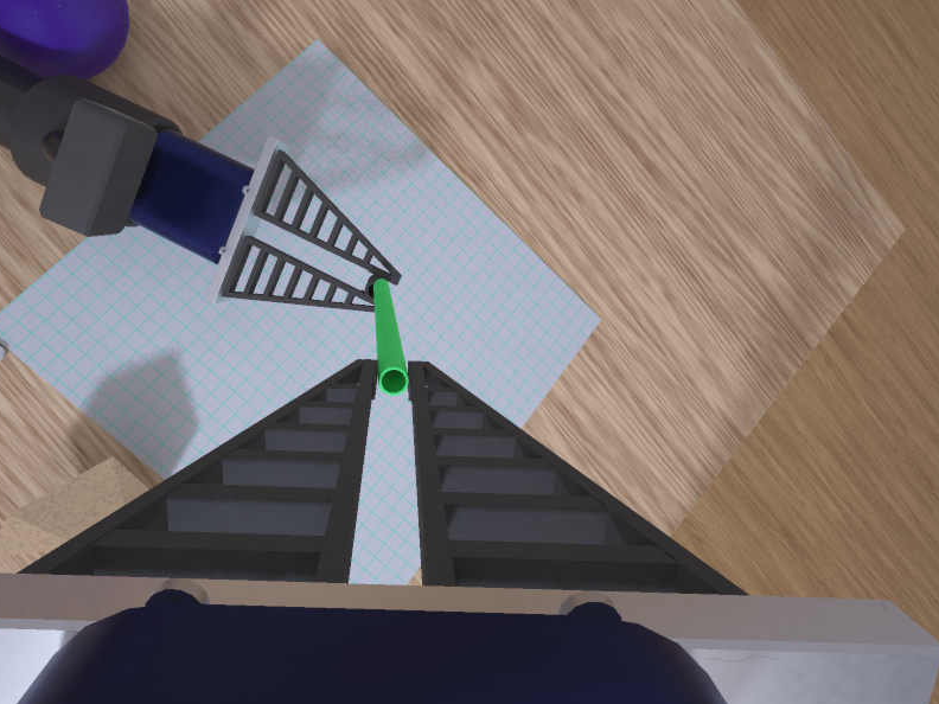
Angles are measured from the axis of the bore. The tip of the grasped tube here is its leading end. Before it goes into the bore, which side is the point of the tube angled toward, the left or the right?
It's angled toward the left.
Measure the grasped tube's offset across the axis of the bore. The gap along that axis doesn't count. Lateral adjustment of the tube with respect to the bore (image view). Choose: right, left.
Left
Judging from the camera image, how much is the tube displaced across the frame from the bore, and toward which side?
3 mm toward the right
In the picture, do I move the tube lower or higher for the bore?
Move it lower in the picture.
